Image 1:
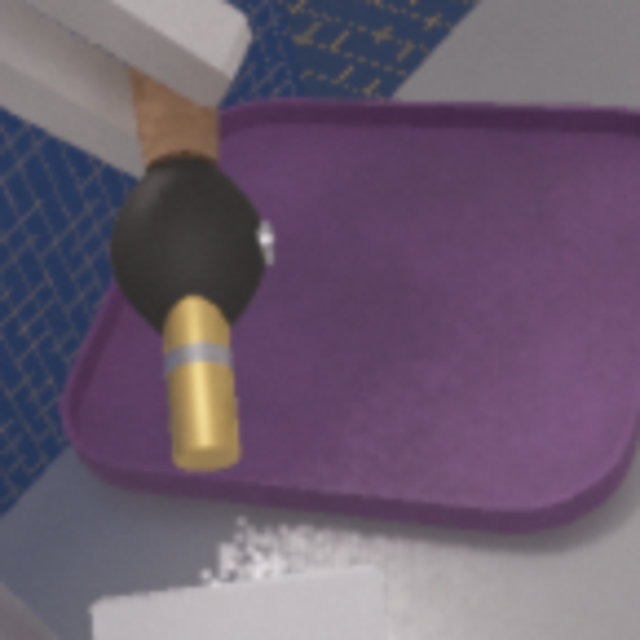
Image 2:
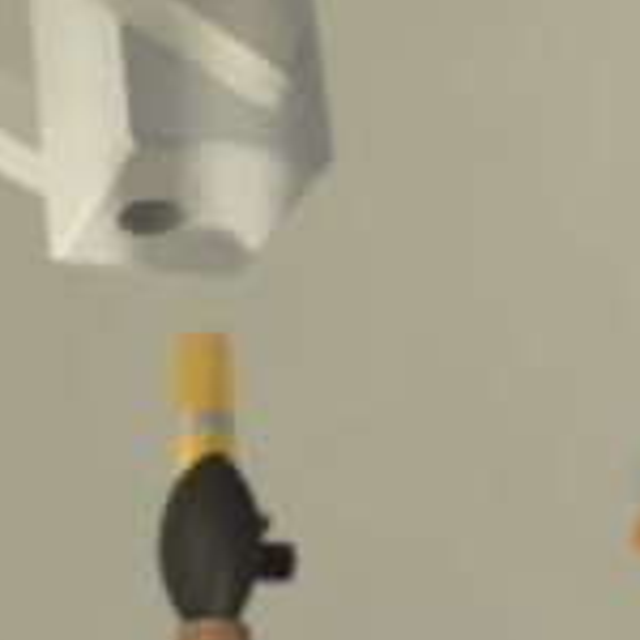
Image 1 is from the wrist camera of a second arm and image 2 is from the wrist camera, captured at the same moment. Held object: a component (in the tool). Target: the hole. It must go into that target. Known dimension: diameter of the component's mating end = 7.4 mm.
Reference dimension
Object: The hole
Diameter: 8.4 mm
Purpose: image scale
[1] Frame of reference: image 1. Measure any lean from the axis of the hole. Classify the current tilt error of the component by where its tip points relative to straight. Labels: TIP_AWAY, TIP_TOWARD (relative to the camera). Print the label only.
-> TIP_AWAY
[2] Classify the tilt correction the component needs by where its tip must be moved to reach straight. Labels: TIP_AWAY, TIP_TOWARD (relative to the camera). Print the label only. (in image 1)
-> TIP_TOWARD
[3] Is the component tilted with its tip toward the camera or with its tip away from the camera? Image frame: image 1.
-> It's tilted 3° with its tip away from the camera.
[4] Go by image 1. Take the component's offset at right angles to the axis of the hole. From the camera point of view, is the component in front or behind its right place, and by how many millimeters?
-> Behind, 3.5 mm
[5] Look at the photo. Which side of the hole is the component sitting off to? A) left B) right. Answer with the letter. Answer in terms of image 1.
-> A
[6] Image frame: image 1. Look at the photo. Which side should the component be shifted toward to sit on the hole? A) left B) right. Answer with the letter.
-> B
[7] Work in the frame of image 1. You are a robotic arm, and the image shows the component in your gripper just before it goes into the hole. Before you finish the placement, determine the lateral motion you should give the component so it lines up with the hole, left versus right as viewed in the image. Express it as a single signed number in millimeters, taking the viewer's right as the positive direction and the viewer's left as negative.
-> +3.2 mm
